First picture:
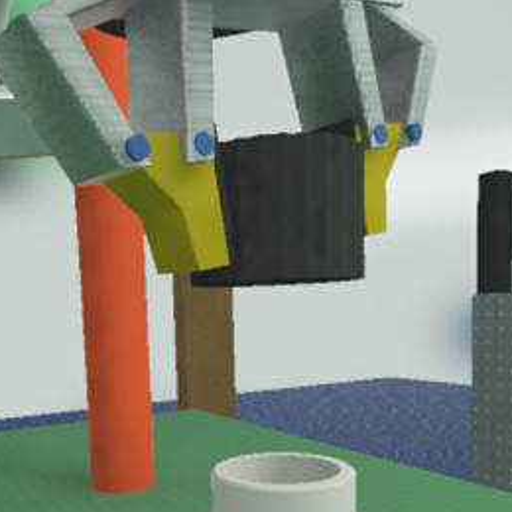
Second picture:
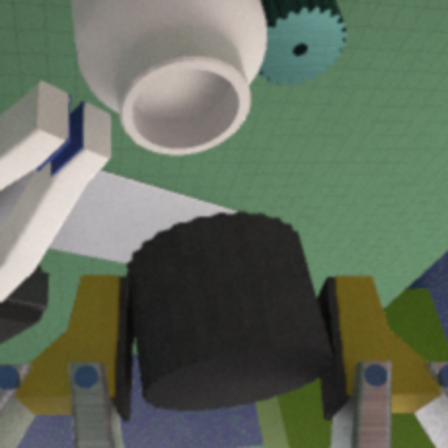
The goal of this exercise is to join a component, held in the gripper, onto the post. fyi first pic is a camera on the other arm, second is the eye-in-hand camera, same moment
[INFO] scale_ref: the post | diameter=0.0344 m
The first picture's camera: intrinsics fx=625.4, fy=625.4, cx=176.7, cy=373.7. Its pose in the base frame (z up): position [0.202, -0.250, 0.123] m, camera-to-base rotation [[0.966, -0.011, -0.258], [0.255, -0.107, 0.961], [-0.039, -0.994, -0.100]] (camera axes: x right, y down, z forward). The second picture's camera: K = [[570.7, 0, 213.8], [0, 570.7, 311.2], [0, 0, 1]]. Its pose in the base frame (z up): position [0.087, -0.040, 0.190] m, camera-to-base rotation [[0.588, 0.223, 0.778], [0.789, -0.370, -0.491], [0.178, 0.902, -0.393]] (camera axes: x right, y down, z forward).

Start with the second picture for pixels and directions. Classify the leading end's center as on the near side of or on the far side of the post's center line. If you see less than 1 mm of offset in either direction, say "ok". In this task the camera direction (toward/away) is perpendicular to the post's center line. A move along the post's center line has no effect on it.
ok
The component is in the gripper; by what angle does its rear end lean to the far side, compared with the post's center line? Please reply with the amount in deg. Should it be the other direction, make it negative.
0
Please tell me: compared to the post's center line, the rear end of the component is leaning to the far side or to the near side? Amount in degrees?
0°
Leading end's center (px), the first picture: (275, 283)
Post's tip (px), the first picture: (282, 468)
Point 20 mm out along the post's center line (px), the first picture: (280, 386)
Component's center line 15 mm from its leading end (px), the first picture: (274, 218)
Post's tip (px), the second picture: (186, 112)
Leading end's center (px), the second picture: (214, 262)
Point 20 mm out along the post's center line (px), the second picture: (199, 174)
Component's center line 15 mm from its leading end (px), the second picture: (226, 321)
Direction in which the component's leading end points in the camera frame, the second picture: [-0.18, -0.90, 0.39]
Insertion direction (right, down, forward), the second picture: [-0.18, -0.90, 0.39]
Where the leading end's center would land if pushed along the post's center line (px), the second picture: (183, 112)
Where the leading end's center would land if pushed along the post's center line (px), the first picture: (280, 468)
